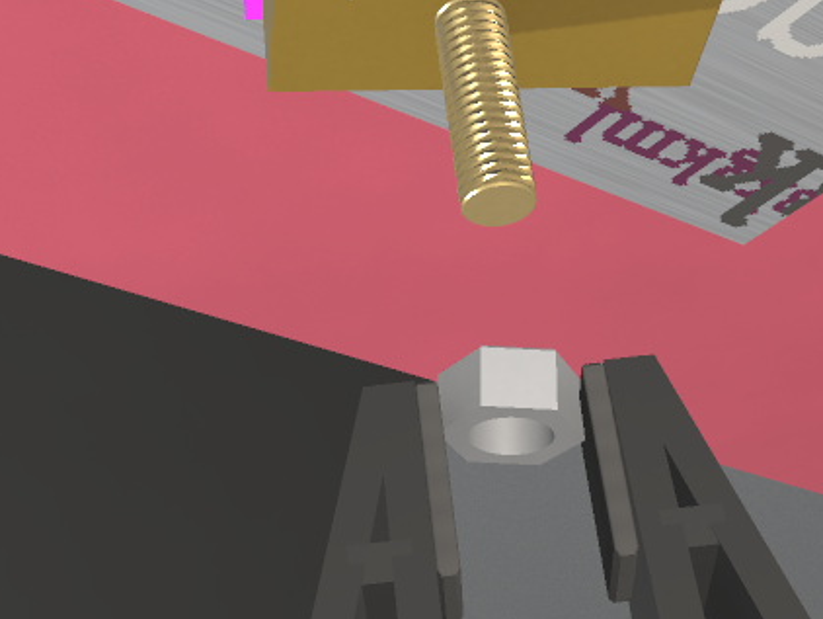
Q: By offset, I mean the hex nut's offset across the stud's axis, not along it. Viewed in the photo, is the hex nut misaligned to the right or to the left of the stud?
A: Left
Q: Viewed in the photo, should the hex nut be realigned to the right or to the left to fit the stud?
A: Right
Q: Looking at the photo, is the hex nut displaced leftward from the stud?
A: Yes
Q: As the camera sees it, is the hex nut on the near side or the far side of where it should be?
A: the far side
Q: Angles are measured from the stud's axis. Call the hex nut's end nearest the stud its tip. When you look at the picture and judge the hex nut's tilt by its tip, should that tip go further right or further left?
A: The tip should go further left.
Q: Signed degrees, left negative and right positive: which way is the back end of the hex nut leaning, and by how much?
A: -7°
